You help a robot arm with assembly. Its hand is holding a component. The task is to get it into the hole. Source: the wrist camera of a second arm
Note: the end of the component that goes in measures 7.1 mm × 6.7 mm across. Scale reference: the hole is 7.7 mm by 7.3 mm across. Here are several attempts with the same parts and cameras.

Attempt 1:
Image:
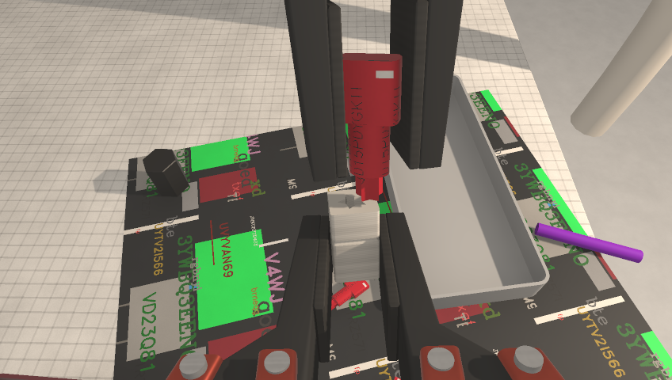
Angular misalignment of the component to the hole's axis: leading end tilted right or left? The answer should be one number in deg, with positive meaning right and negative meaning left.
0
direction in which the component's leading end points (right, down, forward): [0.05, 0.87, 0.50]

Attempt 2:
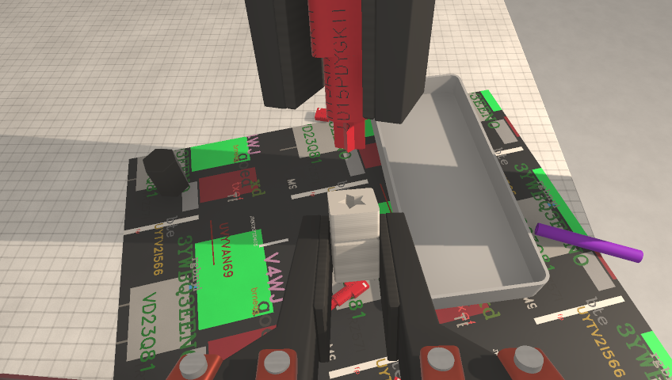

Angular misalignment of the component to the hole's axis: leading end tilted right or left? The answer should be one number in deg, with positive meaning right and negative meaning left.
0
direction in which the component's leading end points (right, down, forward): [0.05, 0.87, 0.50]

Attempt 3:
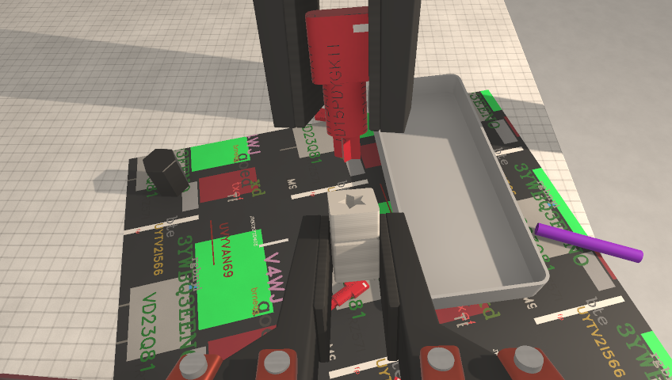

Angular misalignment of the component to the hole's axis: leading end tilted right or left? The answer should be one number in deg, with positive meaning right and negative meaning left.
+1
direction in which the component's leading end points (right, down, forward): [0.07, 0.82, 0.57]

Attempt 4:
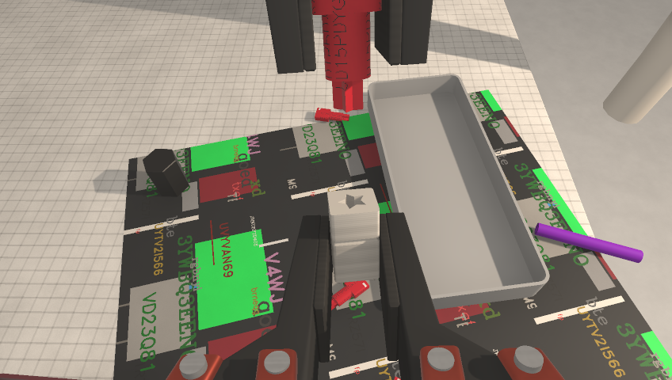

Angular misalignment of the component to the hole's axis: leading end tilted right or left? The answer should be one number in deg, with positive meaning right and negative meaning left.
0
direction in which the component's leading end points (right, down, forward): [0.05, 0.87, 0.50]

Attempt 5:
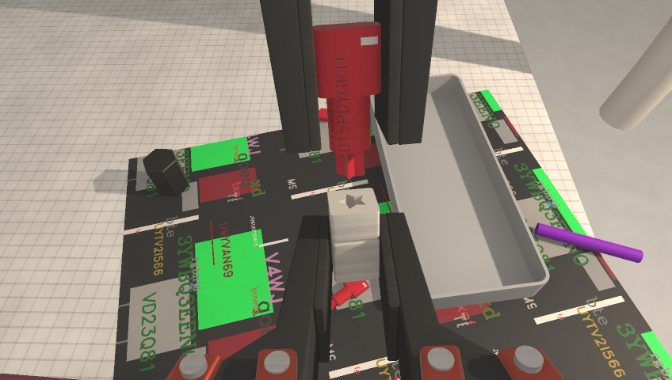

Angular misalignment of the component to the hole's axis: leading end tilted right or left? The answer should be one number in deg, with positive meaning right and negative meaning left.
0
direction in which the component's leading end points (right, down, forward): [0.05, 0.87, 0.50]

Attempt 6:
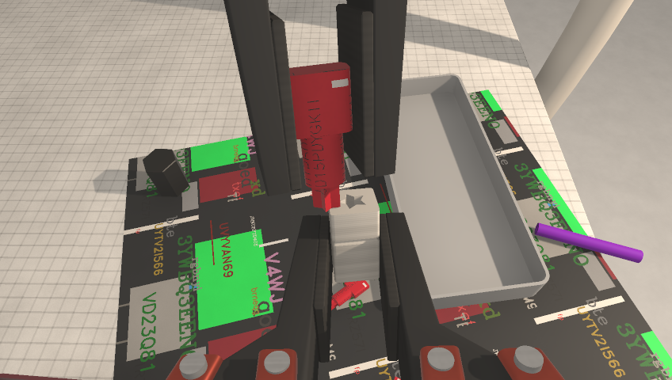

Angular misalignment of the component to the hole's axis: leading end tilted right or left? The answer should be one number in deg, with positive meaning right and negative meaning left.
+1
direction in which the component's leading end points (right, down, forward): [0.06, 0.86, 0.51]

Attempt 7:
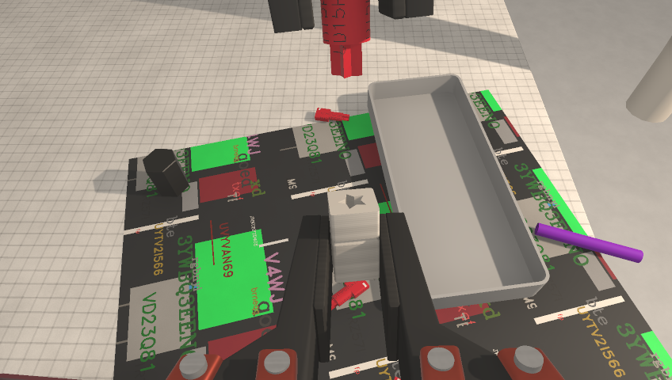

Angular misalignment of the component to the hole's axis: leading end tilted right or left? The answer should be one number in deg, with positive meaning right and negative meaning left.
0
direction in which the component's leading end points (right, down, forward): [0.05, 0.85, 0.53]

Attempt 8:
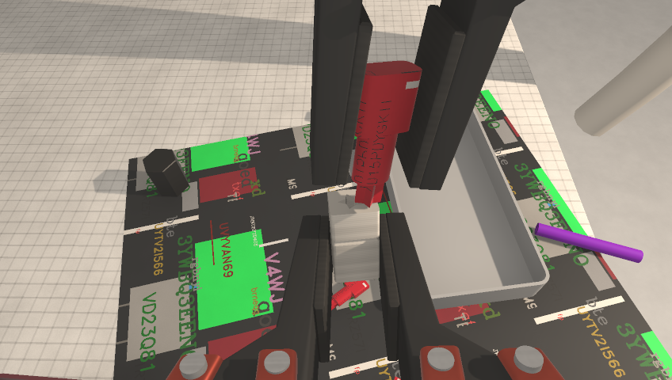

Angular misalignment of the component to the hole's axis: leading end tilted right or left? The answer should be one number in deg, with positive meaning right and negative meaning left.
-8
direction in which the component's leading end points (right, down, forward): [-0.09, 0.81, 0.58]
